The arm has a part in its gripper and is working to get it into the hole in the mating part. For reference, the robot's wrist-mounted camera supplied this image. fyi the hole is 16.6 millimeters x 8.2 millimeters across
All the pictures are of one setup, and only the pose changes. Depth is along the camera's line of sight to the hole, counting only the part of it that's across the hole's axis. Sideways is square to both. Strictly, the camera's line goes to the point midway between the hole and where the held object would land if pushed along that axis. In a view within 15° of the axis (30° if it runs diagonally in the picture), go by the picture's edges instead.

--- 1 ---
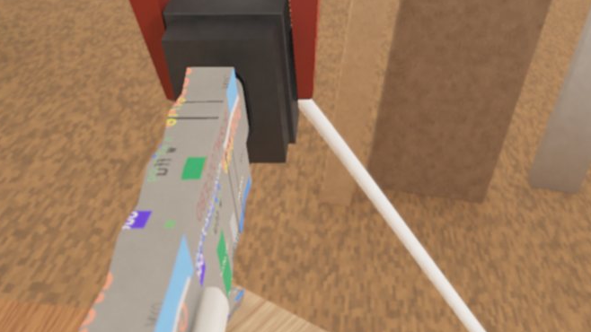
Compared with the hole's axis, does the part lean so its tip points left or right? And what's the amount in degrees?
0°
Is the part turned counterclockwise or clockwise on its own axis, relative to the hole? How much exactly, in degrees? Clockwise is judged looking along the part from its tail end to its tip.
0°
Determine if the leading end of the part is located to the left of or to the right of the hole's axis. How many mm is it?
0 mm
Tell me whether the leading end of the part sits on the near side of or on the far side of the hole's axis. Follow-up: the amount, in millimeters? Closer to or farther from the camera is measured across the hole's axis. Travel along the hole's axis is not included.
0 mm
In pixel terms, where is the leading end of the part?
(228, 106)
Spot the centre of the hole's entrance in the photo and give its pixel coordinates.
(228, 106)
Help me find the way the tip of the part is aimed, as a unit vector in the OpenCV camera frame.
[-0.03, -0.66, 0.75]
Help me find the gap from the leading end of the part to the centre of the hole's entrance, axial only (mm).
0

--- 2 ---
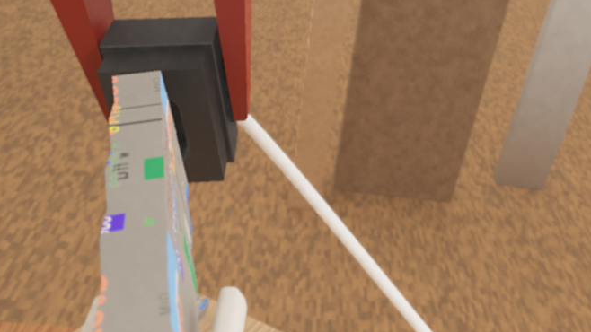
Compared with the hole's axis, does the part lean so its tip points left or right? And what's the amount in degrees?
9° left
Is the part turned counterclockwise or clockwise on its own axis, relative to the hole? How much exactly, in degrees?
0°
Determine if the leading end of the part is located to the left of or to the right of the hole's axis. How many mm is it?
4 mm left
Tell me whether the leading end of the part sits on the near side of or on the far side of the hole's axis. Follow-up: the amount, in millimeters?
8 mm to the near side
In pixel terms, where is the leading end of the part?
(152, 114)
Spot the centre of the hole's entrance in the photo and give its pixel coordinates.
(165, 131)
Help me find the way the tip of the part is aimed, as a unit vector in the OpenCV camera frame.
[-0.27, -0.63, 0.73]
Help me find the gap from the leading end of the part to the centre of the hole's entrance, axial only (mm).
7

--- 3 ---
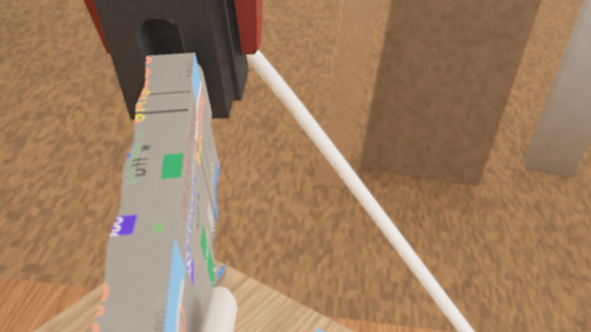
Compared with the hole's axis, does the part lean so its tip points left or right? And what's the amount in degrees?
7° left
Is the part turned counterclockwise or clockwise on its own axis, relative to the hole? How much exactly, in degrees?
0°
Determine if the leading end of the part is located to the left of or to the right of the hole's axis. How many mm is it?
7 mm right
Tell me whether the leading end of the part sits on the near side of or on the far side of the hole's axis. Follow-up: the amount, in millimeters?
2 mm to the far side
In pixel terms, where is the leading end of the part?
(188, 91)
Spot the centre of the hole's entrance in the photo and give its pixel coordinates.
(164, 57)
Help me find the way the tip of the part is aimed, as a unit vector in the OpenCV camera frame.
[-0.14, -0.71, 0.69]
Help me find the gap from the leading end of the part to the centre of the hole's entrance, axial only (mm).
5

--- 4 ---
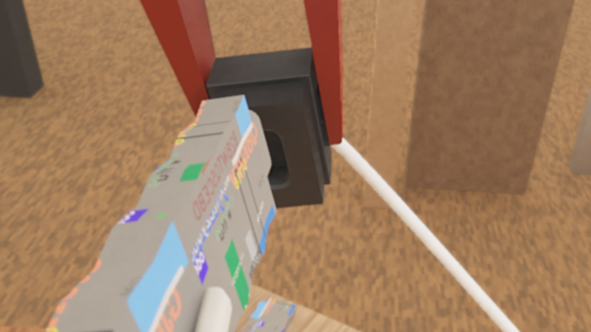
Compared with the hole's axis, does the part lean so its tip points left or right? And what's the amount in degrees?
6° right
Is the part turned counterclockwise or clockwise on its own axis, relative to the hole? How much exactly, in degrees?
3° counterclockwise
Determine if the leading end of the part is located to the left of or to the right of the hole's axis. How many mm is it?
5 mm left
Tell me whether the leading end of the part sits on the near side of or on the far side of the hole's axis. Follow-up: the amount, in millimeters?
10 mm to the near side
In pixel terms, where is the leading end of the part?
(249, 141)
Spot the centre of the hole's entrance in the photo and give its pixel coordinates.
(268, 160)
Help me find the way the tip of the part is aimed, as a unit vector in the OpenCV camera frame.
[0.03, -0.54, 0.84]
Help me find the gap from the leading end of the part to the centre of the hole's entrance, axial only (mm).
7

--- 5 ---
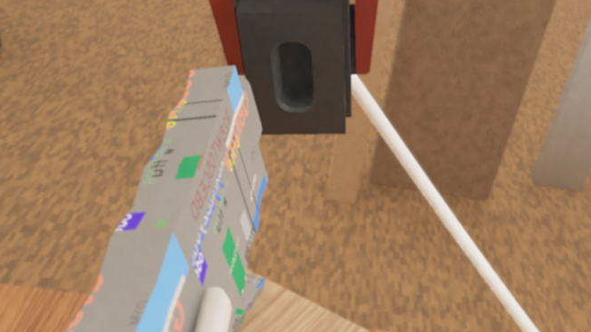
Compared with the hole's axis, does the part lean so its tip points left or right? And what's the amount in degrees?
2° right
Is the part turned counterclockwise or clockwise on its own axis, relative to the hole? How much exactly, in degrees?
7° counterclockwise
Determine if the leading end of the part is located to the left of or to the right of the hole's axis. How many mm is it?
11 mm left
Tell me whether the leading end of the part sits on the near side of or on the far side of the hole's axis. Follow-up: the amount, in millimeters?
5 mm to the far side
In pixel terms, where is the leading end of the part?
(239, 106)
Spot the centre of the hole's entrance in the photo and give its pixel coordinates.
(294, 77)
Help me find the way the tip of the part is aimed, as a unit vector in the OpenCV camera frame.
[0.00, -0.66, 0.75]
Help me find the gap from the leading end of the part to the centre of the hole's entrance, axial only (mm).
10

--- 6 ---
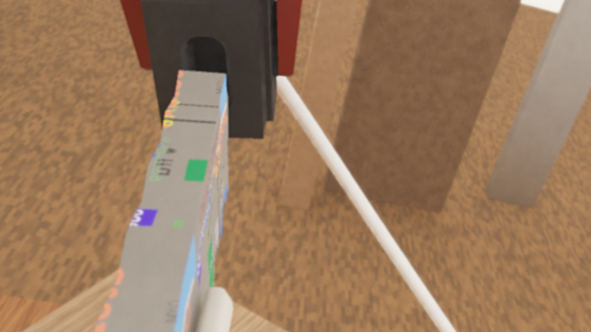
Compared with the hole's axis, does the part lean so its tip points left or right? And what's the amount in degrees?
2° left
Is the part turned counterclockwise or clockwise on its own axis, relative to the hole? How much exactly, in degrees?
3° clockwise
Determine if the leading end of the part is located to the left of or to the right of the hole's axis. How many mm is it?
3 mm right
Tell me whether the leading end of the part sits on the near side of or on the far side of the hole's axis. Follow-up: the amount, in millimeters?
8 mm to the far side
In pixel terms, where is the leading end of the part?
(210, 112)
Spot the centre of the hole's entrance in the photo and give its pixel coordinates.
(207, 75)
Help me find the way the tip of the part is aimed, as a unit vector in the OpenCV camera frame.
[-0.09, -0.64, 0.76]
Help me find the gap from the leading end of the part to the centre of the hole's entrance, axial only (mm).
0
